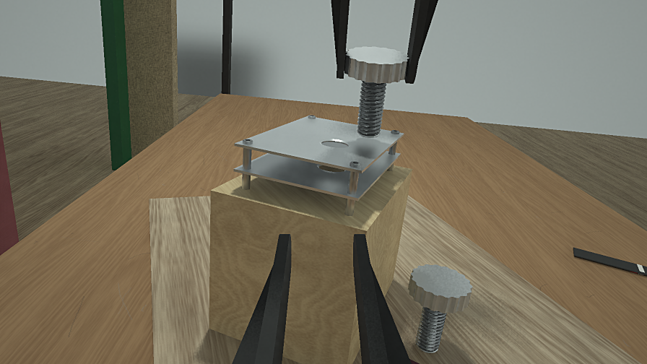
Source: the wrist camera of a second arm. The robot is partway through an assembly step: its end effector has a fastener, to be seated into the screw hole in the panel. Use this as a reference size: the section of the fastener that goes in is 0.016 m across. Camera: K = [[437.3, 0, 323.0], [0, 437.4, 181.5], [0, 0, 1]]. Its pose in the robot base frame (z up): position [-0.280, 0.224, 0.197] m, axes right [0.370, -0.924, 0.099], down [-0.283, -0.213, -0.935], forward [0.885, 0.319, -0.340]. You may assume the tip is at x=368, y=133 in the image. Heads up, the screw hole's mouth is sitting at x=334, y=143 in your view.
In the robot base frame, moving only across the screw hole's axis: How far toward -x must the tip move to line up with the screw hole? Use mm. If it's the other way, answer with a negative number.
23.4
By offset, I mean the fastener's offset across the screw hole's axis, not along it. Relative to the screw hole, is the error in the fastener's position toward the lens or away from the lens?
Away from the lens
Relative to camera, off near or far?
Far
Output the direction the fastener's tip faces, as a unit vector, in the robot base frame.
[0.20, 0.03, -0.98]
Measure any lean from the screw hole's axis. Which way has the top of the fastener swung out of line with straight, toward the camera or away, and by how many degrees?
Toward the camera, 12°
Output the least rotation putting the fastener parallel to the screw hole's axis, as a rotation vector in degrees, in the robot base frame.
[-2, 12, 0]
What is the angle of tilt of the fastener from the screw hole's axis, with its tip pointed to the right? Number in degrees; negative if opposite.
2
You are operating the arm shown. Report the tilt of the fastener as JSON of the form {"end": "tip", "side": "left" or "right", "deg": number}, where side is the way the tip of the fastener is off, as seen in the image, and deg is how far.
{"end": "tip", "side": "right", "deg": 2}
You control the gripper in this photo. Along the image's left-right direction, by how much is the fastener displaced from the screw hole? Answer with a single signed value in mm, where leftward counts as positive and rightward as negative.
-20.5 mm
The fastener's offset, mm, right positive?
20.5 mm
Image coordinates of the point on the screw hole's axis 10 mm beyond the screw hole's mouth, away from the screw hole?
x=336, y=127
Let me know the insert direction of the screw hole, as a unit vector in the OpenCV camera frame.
[-0.10, 0.94, 0.34]
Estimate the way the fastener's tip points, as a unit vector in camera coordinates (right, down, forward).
[-0.05, 0.85, 0.52]
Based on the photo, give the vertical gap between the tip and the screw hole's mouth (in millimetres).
4.7 mm
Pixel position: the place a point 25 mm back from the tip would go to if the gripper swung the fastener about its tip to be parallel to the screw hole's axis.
x=373, y=95
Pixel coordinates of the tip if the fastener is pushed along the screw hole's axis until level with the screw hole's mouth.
x=367, y=140
